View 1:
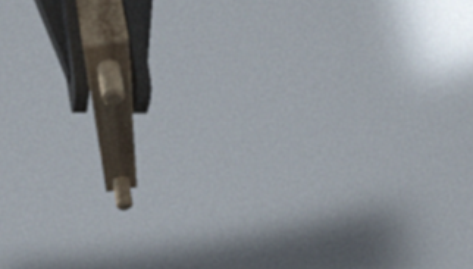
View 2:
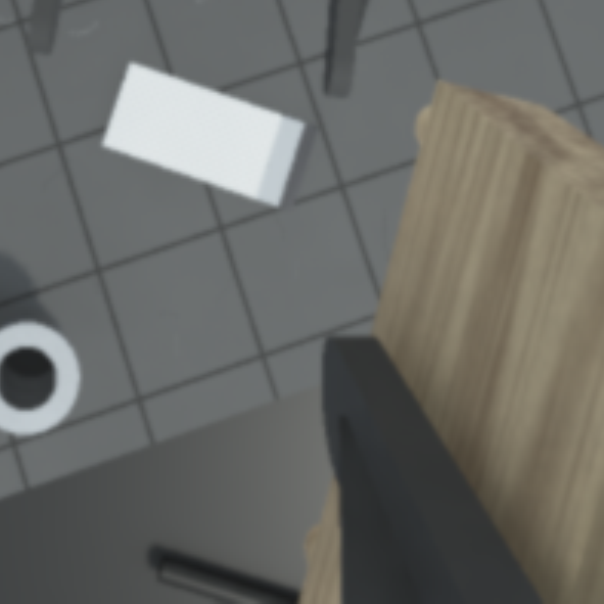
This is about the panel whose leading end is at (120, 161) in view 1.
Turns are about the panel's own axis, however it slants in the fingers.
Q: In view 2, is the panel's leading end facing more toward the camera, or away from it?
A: Away
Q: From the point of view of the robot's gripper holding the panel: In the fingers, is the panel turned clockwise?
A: Yes
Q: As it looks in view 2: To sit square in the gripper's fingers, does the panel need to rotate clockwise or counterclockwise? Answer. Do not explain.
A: Counterclockwise
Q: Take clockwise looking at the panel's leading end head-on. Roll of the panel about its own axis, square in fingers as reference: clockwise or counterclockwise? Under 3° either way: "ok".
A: Counterclockwise
